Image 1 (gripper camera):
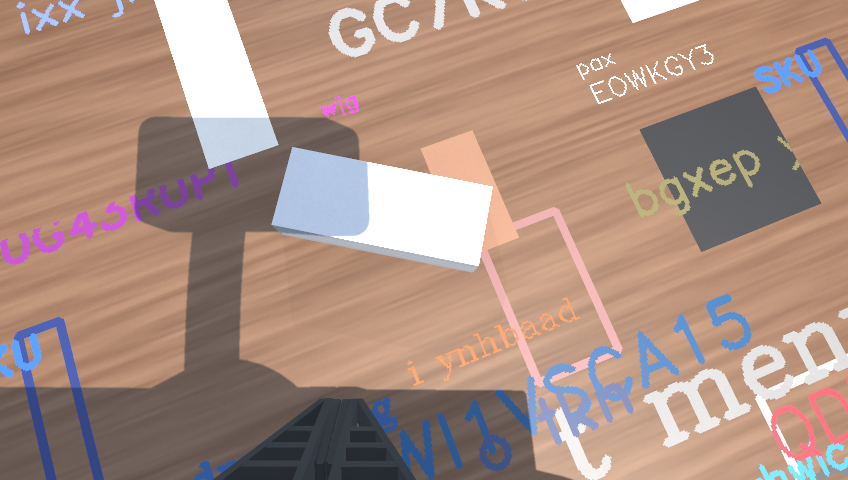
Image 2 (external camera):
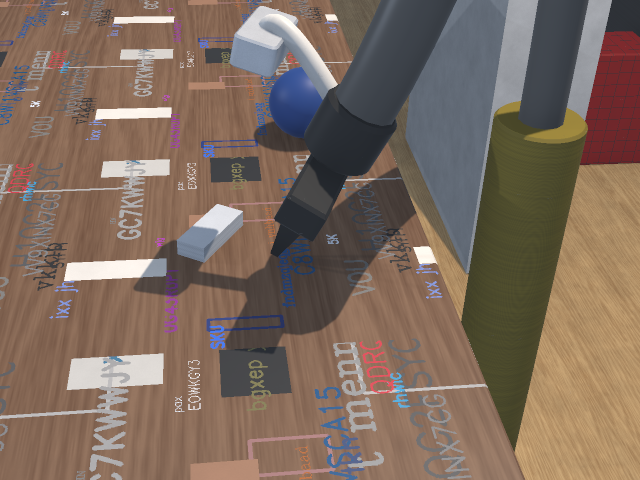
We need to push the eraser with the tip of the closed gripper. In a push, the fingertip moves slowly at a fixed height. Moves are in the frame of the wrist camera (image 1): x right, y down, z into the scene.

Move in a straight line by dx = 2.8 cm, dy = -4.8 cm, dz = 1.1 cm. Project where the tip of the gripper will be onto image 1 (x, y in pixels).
(440, 236)

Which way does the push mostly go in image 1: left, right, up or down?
up

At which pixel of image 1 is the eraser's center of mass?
(384, 211)

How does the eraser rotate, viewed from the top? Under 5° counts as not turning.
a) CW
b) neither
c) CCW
c

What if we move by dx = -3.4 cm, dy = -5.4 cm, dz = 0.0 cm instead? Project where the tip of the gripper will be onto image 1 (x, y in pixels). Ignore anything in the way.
(219, 213)

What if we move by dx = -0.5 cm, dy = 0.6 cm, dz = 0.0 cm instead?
(323, 428)
